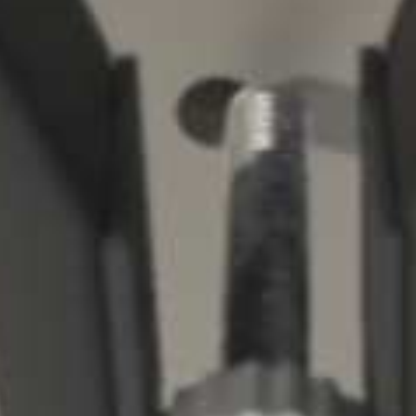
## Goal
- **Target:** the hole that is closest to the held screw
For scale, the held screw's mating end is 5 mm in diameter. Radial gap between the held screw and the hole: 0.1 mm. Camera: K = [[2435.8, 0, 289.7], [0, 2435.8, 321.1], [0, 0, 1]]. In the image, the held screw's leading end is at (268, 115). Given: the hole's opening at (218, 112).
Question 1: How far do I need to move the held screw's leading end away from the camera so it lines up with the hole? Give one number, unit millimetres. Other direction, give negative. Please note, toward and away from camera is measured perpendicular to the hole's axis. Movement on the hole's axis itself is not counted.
0.8
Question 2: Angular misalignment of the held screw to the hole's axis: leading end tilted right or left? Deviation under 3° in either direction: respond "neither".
neither
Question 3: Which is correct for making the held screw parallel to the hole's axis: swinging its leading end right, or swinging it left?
Left
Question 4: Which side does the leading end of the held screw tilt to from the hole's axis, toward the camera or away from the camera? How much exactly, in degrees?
Away, 0.1°
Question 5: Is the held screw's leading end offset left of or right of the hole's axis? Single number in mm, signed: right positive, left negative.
3.0
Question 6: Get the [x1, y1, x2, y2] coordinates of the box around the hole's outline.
[175, 76, 261, 148]
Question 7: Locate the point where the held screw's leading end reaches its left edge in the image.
(227, 115)
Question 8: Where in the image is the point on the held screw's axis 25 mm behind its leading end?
(264, 387)
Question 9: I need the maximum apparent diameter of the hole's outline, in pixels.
87 px
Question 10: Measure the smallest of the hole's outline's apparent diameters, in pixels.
71 px
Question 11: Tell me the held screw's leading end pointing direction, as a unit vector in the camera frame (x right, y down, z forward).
[0.00, -0.63, 0.78]
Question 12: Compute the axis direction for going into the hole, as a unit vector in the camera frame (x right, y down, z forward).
[-0.03, -0.63, 0.77]
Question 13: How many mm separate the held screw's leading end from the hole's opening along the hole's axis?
1.6 mm
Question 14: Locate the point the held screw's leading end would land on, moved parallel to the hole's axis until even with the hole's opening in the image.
(267, 100)
